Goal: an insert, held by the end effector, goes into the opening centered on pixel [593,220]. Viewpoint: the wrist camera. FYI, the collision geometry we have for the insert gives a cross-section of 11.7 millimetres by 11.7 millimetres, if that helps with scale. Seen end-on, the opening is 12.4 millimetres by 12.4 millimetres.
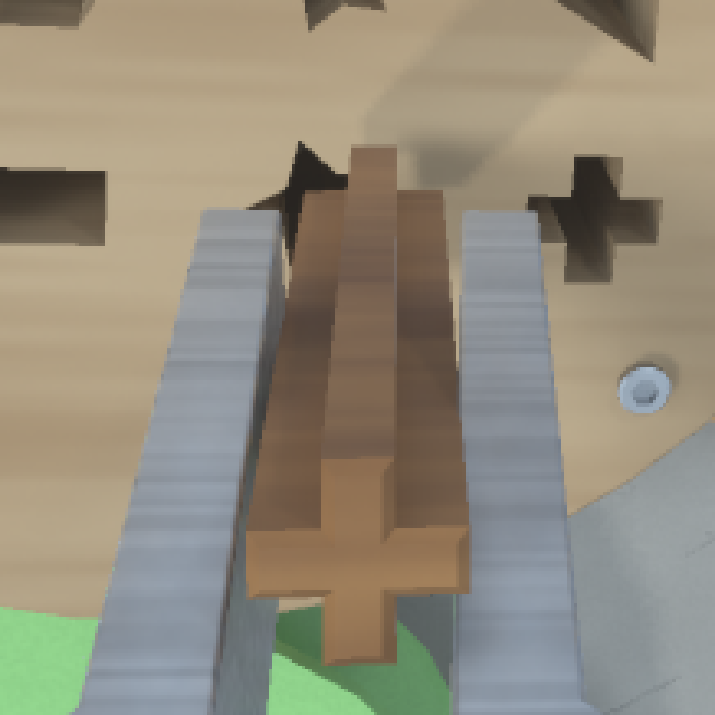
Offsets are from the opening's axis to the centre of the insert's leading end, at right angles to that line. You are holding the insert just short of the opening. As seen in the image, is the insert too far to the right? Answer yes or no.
No
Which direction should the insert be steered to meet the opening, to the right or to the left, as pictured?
It should be steered to the right.
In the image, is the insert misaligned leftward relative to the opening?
Yes
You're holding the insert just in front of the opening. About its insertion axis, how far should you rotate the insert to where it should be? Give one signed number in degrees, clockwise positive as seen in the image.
+3°
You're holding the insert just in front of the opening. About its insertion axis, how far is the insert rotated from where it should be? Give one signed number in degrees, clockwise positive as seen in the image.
-3°
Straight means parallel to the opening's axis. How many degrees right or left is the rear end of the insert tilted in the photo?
2° left.
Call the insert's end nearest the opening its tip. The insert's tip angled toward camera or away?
away
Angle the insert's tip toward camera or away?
toward
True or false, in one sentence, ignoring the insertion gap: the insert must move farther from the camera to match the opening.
True, it must move farther from the camera.
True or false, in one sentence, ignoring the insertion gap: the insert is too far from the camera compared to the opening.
False, it is not too far from the camera.
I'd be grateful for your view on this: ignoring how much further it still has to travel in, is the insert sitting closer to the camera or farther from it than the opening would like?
closer
